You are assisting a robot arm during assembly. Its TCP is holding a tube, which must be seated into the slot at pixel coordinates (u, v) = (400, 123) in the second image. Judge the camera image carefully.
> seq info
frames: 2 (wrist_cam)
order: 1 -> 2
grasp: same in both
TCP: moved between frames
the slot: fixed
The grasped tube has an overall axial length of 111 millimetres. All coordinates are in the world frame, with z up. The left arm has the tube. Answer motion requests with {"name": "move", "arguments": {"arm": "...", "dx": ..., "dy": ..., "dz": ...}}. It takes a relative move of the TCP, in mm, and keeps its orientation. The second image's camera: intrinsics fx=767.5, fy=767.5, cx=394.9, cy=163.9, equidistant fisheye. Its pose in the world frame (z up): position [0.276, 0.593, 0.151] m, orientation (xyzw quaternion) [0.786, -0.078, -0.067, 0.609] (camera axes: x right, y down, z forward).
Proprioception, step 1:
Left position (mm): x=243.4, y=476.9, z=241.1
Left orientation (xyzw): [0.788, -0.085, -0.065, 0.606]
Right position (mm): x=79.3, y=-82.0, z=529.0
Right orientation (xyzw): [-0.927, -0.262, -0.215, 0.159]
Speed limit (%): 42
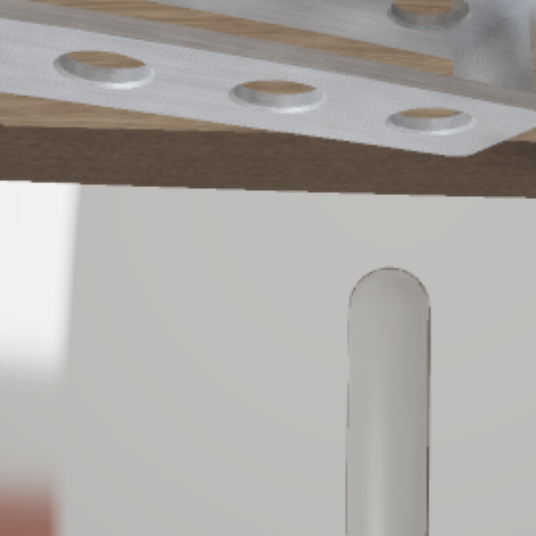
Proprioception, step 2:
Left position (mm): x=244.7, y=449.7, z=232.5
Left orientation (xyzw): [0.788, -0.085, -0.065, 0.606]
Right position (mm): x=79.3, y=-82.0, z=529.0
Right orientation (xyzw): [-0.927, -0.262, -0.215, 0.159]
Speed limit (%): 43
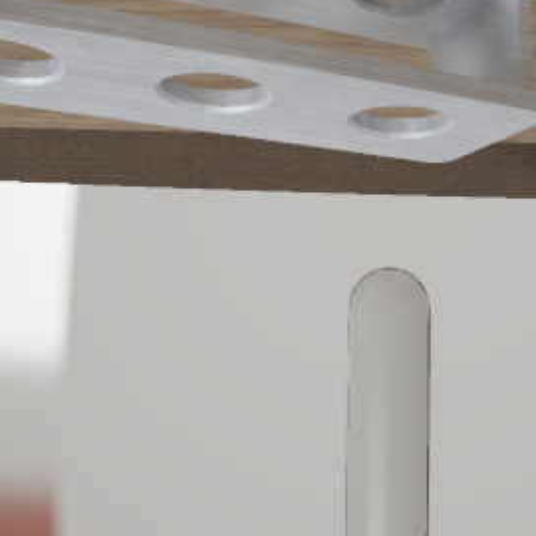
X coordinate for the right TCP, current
79.3
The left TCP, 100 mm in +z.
{"name": "move", "arguments": {"arm": "left", "dx": 0.0, "dy": 0.0, "dz": 100.0}}
